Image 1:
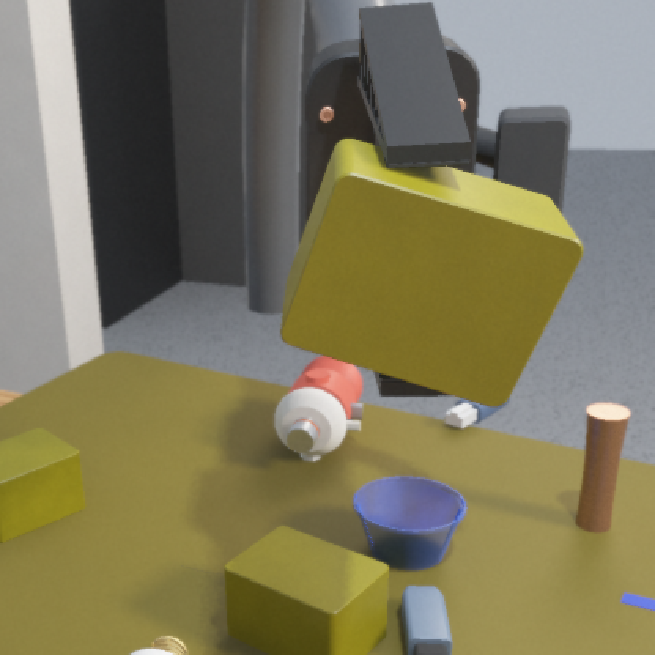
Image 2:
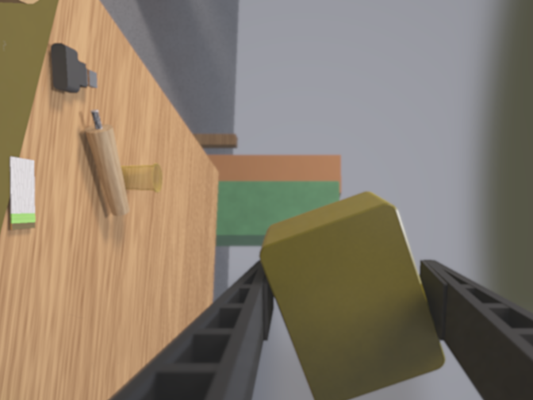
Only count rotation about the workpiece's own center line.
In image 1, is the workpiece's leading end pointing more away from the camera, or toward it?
toward
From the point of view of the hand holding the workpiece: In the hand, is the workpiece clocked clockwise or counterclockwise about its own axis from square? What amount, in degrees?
20° counterclockwise
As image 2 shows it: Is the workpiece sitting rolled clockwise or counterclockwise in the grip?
counterclockwise
